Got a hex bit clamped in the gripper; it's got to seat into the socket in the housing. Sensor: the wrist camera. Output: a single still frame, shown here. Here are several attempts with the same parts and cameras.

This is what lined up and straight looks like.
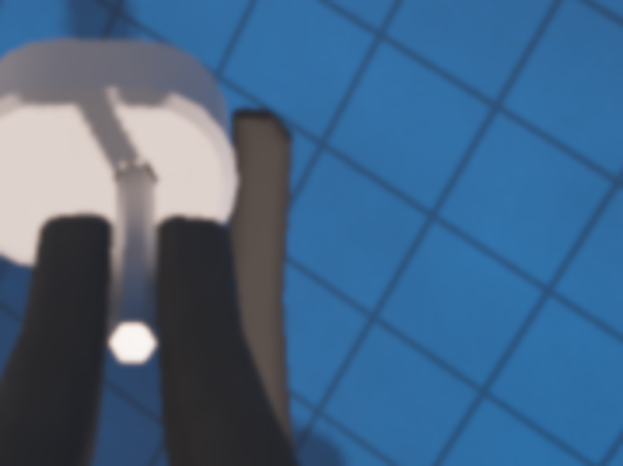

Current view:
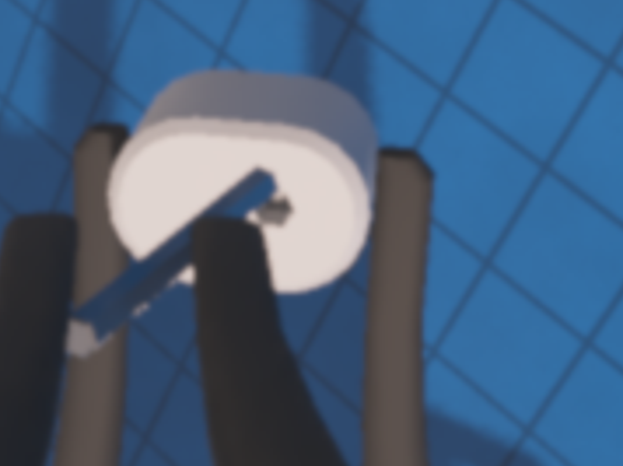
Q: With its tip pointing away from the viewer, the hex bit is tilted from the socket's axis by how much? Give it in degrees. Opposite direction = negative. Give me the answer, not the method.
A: -6

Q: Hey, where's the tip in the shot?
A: (263, 182)

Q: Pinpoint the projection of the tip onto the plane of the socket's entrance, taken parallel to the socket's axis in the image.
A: (279, 139)

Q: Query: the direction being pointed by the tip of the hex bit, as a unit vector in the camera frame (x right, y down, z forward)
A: [0.48, -0.32, 0.82]

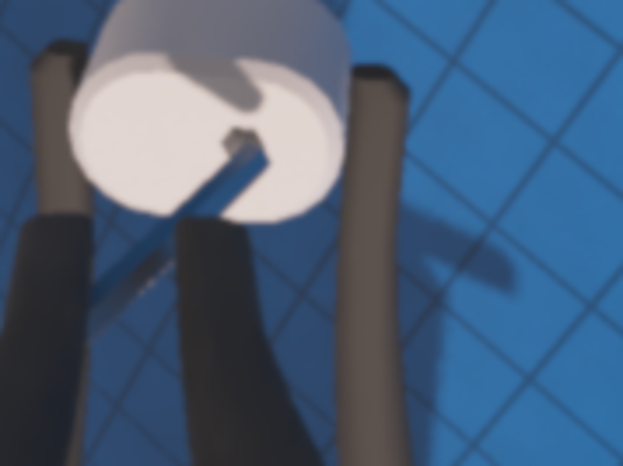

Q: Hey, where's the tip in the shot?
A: (255, 157)

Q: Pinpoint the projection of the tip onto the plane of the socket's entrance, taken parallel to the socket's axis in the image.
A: (263, 122)

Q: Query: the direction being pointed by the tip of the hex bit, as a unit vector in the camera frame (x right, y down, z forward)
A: [0.52, -0.43, 0.74]

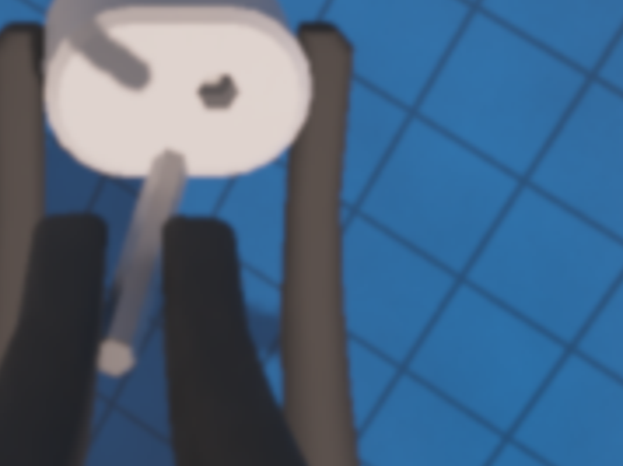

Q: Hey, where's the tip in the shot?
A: (170, 164)

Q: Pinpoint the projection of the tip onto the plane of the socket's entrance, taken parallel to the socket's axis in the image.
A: (161, 116)

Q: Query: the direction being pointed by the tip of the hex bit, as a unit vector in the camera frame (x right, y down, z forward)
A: [0.15, -0.40, 0.90]

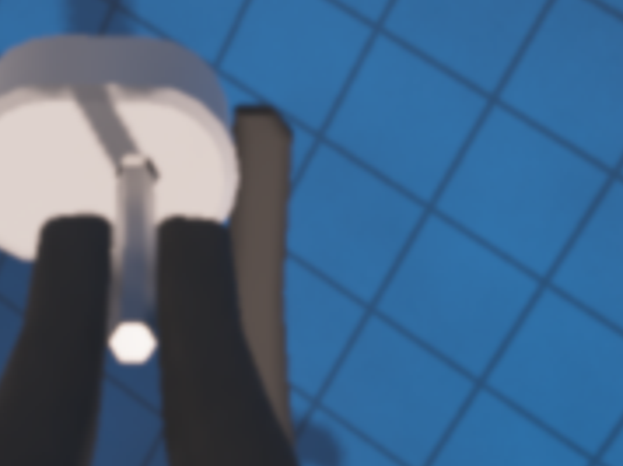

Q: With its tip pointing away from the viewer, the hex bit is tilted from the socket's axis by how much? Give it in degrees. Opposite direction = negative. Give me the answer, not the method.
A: 0

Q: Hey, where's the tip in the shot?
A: (135, 179)

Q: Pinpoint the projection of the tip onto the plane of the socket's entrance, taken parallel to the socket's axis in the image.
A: (135, 174)

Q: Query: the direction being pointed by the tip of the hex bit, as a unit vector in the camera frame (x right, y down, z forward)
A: [0.01, -0.33, 0.95]

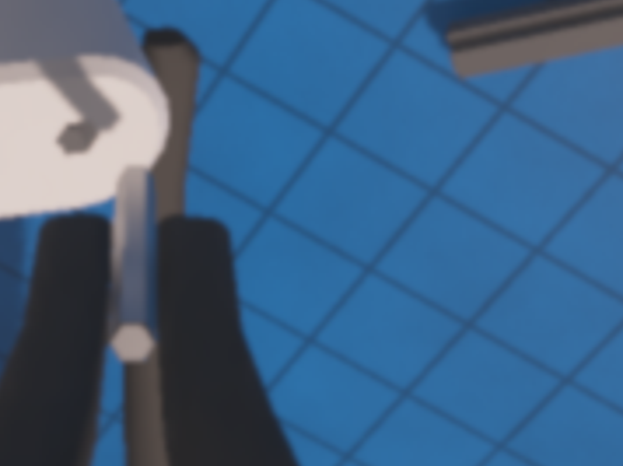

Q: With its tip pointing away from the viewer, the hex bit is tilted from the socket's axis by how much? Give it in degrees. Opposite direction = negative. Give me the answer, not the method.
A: 23

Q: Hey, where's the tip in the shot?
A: (135, 179)

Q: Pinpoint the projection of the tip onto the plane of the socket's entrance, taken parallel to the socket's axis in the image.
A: (117, 139)

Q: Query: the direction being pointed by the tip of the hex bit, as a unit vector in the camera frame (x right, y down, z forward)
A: [0.01, -0.33, 0.95]

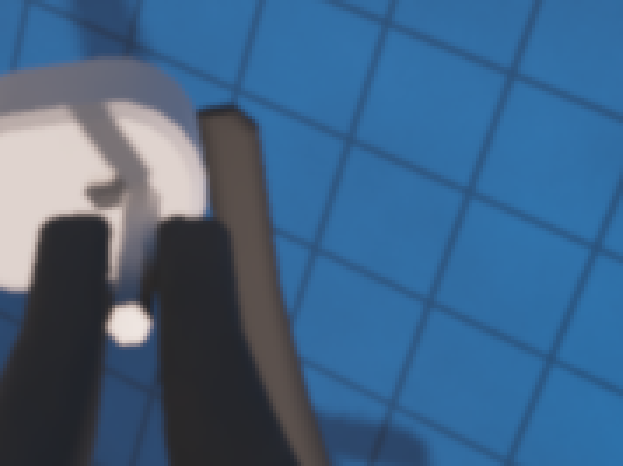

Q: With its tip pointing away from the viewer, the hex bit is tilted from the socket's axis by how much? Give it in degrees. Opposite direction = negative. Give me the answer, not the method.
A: 4

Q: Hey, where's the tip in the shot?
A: (143, 198)

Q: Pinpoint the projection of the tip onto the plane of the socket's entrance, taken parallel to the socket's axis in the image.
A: (143, 186)

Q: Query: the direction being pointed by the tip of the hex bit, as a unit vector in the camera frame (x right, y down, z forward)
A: [0.04, -0.23, 0.97]

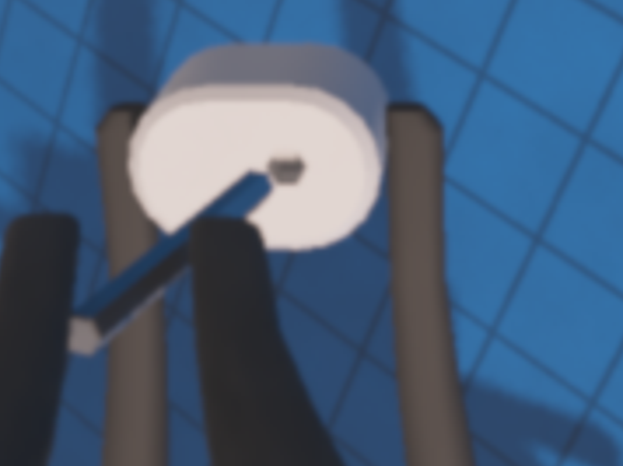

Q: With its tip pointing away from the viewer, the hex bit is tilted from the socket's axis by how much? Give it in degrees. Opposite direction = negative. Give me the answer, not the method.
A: -5

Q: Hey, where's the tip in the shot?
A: (258, 185)

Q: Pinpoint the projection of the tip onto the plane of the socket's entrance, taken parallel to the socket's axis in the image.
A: (287, 118)

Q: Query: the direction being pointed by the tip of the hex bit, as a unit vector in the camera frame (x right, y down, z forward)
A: [0.46, -0.30, 0.84]
